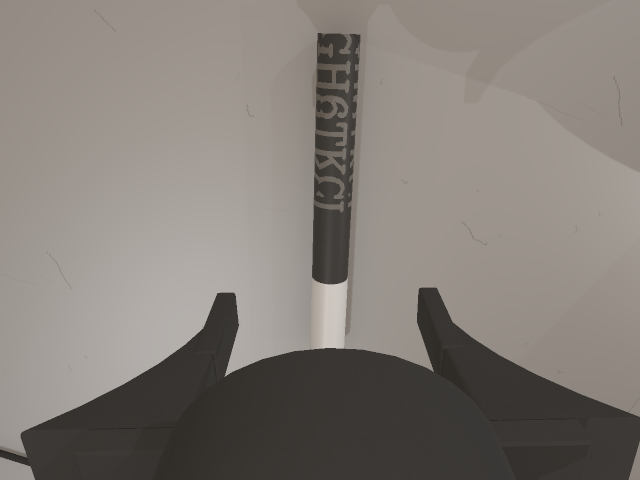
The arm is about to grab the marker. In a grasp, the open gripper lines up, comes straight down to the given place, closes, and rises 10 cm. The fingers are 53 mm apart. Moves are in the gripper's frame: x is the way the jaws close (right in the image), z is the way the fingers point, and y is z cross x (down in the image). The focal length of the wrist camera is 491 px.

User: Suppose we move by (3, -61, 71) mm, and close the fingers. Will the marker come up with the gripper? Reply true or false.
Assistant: true

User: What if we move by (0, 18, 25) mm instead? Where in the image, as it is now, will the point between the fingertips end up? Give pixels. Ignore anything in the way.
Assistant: (327, 314)

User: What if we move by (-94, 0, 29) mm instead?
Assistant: (58, 272)

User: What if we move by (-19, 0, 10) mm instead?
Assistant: (267, 293)

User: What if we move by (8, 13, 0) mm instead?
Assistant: (355, 342)

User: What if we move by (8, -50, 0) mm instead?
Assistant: (353, 137)

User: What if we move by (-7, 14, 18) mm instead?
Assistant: (305, 317)

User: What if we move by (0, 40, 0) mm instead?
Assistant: (330, 413)

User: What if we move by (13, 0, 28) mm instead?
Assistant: (362, 264)
